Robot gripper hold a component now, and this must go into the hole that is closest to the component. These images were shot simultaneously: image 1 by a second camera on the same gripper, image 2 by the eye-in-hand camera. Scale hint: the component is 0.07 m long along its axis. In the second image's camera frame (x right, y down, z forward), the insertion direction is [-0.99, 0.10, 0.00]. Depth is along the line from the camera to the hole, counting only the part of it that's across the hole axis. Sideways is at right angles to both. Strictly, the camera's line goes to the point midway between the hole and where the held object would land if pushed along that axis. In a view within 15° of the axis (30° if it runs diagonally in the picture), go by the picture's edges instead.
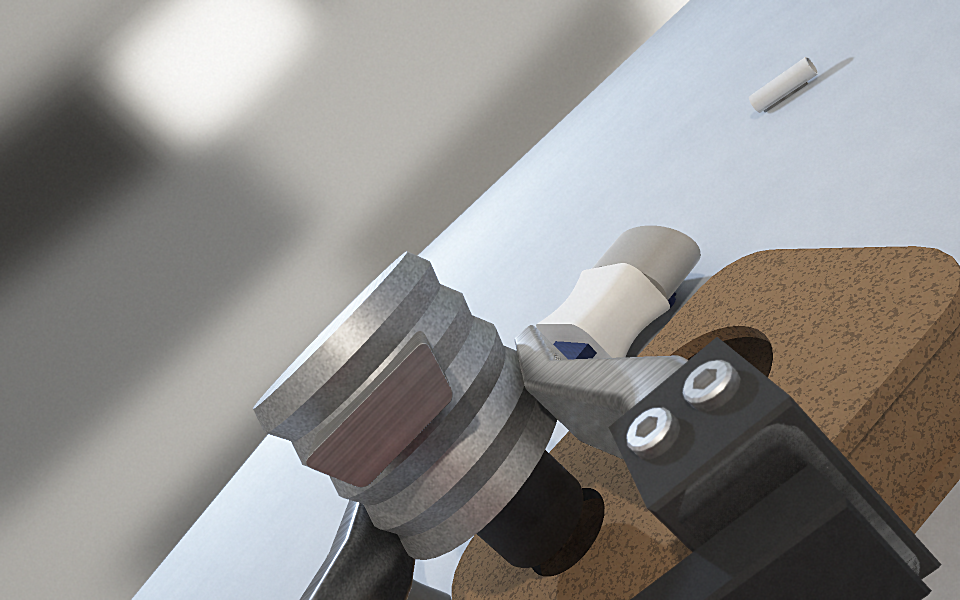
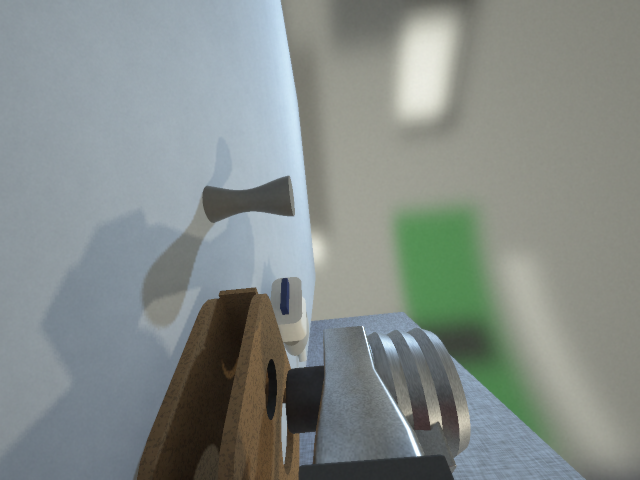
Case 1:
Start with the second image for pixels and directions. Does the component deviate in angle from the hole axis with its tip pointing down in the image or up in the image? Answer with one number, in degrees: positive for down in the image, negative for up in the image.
0
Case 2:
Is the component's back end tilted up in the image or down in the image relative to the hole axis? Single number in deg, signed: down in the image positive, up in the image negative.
0
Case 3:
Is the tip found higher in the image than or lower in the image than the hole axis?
lower
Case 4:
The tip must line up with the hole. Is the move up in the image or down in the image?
up
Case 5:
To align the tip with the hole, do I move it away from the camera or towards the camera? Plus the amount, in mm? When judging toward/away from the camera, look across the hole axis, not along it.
away, 3.7 mm
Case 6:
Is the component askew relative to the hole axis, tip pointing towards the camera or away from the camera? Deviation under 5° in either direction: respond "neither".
neither
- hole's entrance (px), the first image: (565, 529)
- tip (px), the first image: (545, 522)
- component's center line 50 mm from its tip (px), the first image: (397, 386)
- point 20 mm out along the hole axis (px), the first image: (512, 480)
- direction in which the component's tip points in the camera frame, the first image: [0.70, 0.69, 0.18]
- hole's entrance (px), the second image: (271, 387)
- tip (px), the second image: (290, 399)
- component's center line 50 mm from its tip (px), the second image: (397, 388)
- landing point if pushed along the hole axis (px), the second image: (269, 401)
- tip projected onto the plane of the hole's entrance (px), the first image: (571, 545)
